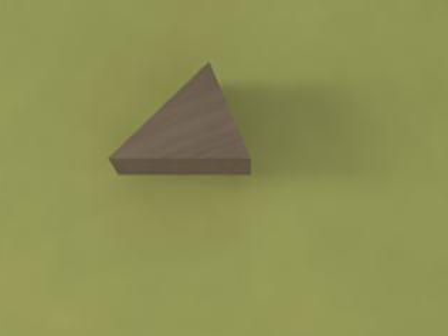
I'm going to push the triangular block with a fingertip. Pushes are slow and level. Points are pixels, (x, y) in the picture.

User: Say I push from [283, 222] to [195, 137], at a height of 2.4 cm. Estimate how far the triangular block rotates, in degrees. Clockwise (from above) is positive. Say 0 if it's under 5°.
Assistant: -32
